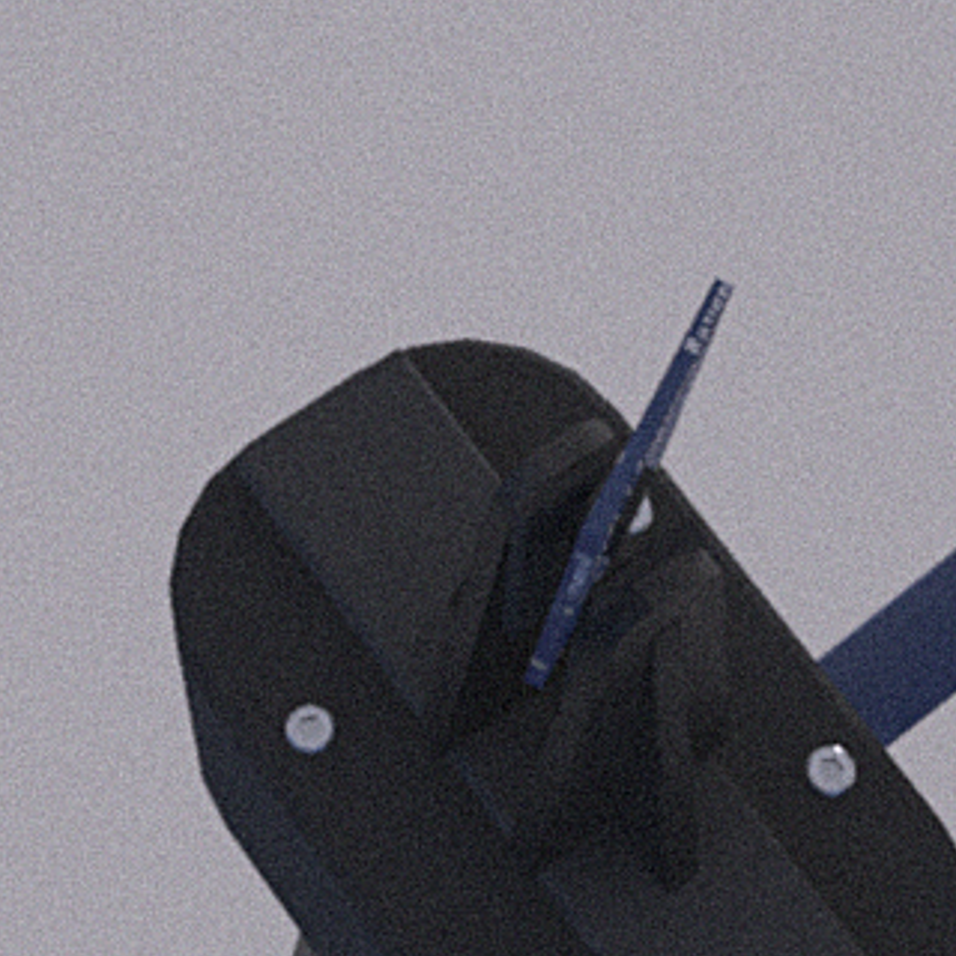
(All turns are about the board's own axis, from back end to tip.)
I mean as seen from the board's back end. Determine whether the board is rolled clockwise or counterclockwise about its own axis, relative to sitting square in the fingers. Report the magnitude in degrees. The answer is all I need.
clockwise, 27°
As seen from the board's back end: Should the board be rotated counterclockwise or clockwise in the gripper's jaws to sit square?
counterclockwise
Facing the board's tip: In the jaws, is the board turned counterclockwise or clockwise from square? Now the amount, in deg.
counterclockwise, 27°
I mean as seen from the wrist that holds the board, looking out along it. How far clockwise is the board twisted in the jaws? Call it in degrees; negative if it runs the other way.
27
